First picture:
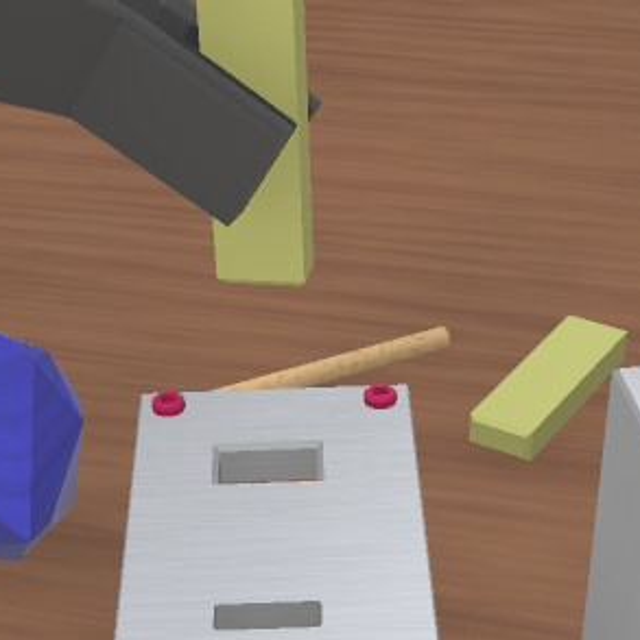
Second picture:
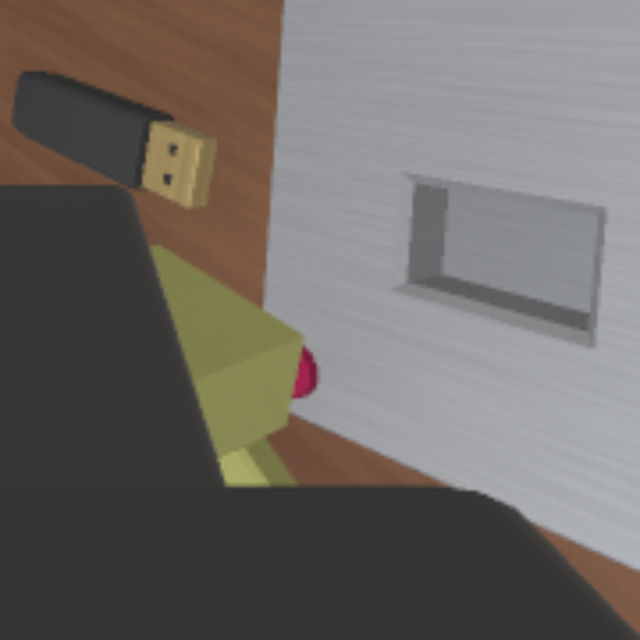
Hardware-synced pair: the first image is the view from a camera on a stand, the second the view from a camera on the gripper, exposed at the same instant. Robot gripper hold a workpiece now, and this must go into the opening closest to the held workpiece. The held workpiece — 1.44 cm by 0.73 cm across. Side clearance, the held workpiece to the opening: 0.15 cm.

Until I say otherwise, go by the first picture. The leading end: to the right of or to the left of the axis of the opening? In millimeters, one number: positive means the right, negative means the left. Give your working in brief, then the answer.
Leading end at [266, 277], opening at [267, 461]
Gap along the axis ≈ 34.5 mm
Pushed straight in, it lands at [275, 453]
Its miss has a component of 8.3 px to the right
Scale that way ≈ 5.69 px/mm
Offset = 8.3 / 5.69 = 1.5 mm
Answer: 1.5
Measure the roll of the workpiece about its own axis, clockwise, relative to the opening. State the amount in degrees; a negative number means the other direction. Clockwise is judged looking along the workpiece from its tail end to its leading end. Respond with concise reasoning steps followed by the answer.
Across its leading end, its midline runs from [229, 276] to [303, 279]
Matched to the opening, that would run from [227, 279] to [304, 276]
So it's rolled about 13° clockwise
Answer: 13
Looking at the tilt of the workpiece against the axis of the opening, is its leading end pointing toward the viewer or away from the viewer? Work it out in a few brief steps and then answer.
If it were straight, the workpiece would be seen about 61° from end-on
It's seen about 68° from end-on
Its tail end leans 68 - 61 = 7° away from the viewer, so its leading end points toward the viewer
Answer: Toward
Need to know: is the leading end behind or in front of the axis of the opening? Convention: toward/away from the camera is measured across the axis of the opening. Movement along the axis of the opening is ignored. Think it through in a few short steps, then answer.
The first picture: leading end at [266, 277], opening at [267, 461]
The second picture: leading end at [227, 325], opening at [488, 252]
Let g be the gap along the axis, d the offset away from the first picture's camera, and s the offset to the right in the first picture
s ≈ 1.5 mm
In the first picture it looks 29.7 mm out along the axis: 0.82 g + 0.57 d = 29.7
In the second picture it looks 1.8 mm across the axis (down is positive): 0.93 d - 0.36 s = 1.8
Solving: g = 34.5 mm, d = 2.5 mm
Answer: Behind
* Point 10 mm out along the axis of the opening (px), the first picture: [265, 413]
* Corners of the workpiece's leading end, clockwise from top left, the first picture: [233, 269], [306, 273], [299, 286], [225, 282]
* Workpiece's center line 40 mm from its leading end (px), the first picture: [251, 20]
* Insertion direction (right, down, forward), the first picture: [0.03, 0.74, 0.67]
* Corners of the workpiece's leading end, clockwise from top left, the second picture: [174, 258], [299, 337], [286, 401], [165, 316]
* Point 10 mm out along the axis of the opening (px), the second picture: [429, 263]
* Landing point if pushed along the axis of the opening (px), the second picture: [472, 275]
